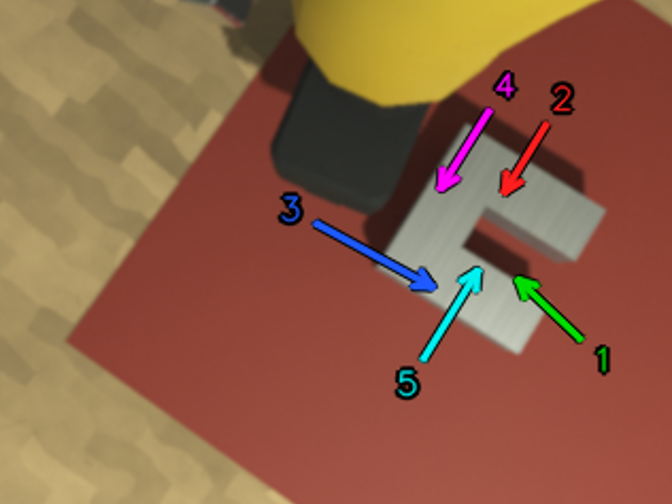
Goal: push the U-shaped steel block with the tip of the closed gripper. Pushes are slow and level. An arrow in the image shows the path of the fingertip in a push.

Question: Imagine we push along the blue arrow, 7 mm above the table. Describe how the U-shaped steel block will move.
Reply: It slides, and turns counterclockwise by about 25° (seen from above).
